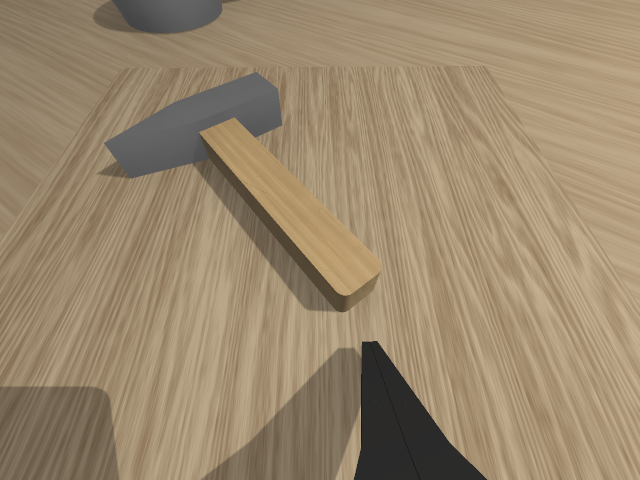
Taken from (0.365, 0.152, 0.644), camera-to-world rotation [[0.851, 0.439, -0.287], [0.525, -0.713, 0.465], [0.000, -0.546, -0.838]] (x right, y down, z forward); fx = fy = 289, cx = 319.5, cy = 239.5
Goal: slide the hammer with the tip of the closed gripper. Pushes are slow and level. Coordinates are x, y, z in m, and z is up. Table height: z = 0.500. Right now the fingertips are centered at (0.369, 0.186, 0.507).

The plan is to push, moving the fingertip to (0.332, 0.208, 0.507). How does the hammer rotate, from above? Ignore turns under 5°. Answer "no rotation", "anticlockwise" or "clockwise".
no rotation
